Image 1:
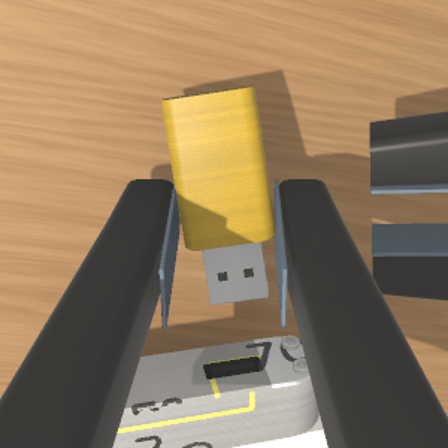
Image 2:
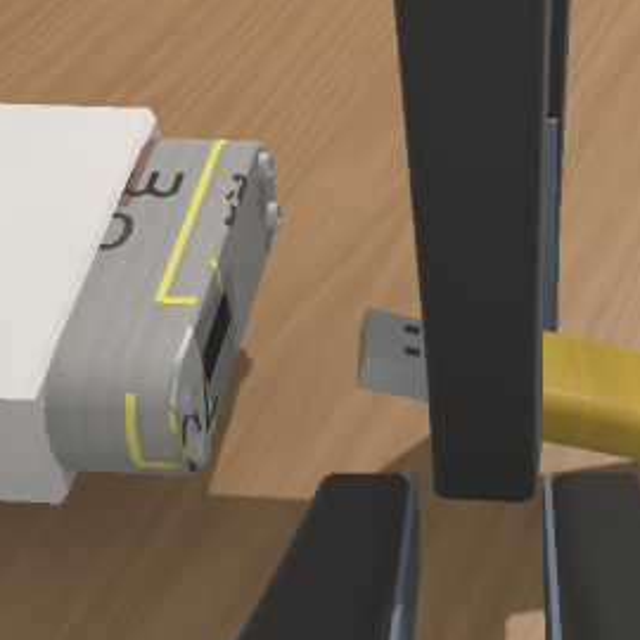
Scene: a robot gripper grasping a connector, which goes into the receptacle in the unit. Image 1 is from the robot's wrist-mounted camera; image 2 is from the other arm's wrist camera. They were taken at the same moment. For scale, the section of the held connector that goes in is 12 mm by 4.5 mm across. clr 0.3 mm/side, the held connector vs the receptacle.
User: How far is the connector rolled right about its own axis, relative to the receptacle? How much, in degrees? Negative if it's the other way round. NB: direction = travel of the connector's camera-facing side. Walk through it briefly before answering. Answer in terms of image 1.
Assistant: Across its tip, its midline runs from (211, 302) to (269, 294)
Matched to the receptacle, that would run from (211, 304) to (268, 291)
So it's rolled about 13° left
So: -13
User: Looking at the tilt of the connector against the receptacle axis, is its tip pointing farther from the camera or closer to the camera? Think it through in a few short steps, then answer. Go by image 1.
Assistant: If it were straight, the connector would be seen about 55° from end-on
It's seen about 71° from end-on
Its back end leans 71 - 55 = 16° farther from the camera, so its tip points closer to the camera
So: closer
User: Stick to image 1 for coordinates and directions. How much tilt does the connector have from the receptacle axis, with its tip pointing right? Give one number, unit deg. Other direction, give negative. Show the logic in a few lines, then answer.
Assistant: Tip at (240, 298)
30 mm back along its center line: (217, 154)
If it were straight, that would be at (240, 165)
The difference has a component of 23.3 px left
At about 5.19 px/mm, that's 23.3 / 5.19 = 4.5 mm
Its back end leans asin(4.5 / 30) = 9° that way, so its tip points right
So: 9
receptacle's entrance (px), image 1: (233, 367)
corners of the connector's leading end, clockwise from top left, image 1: (211, 298), (269, 290), (269, 297), (210, 305)
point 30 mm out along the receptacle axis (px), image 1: (232, 247)
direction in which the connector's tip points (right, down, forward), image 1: [0.15, 0.97, 0.17]
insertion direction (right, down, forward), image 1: [0.00, 0.90, 0.44]
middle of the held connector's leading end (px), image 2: (361, 346)
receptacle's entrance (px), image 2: (216, 336)
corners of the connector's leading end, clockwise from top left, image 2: (366, 306), (364, 356), (356, 388), (358, 337)
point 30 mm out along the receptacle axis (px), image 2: (459, 347)
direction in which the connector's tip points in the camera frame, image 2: [-0.96, -0.19, -0.20]
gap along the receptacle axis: 18.3 mm
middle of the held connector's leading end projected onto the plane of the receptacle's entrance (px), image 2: (213, 339)
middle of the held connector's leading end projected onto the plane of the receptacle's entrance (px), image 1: (240, 368)
